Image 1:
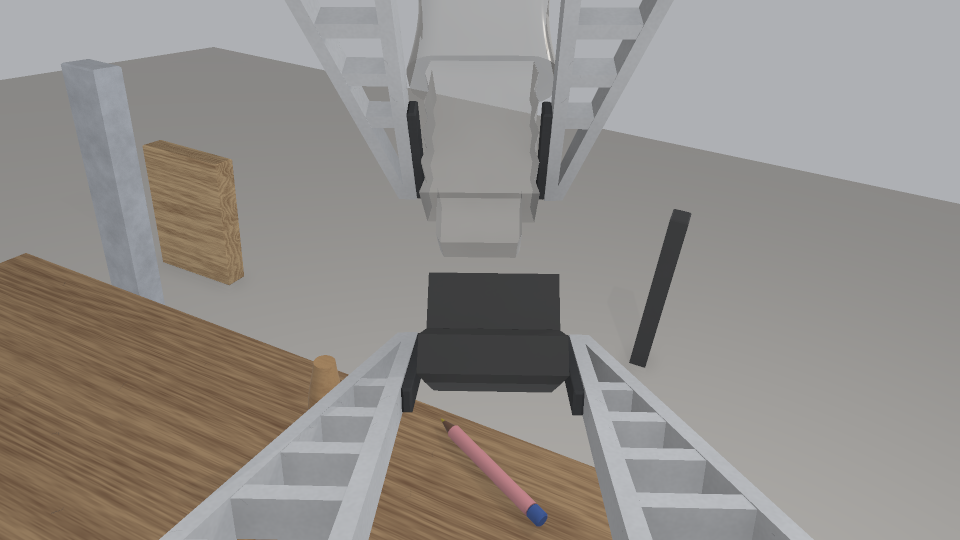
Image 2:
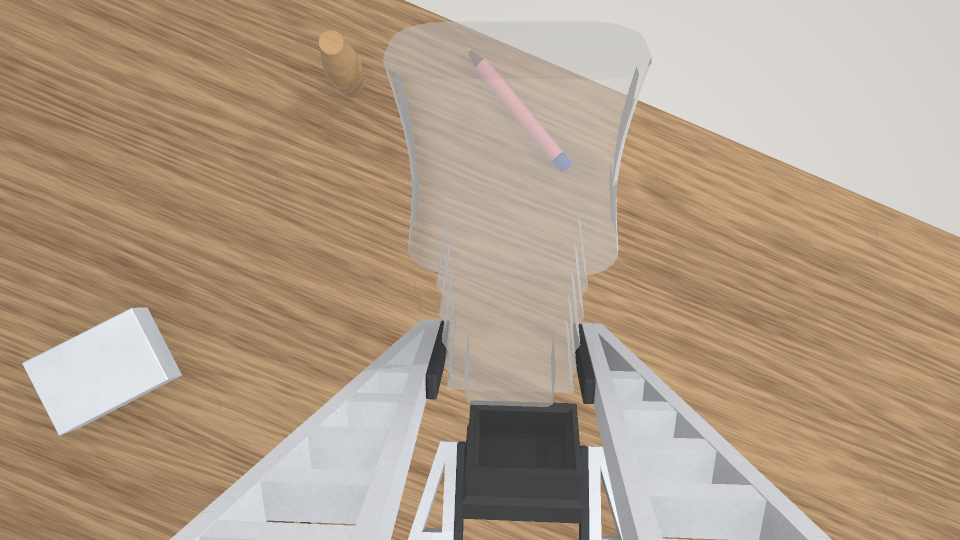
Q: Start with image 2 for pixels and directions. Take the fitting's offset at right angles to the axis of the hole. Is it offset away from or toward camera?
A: Away

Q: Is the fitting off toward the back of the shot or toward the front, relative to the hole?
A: Toward the back

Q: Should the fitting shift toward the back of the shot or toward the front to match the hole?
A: Toward the front

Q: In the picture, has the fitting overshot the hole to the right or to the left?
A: It has overshot to the left.

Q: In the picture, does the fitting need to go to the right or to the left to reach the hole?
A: It needs to go to the right.
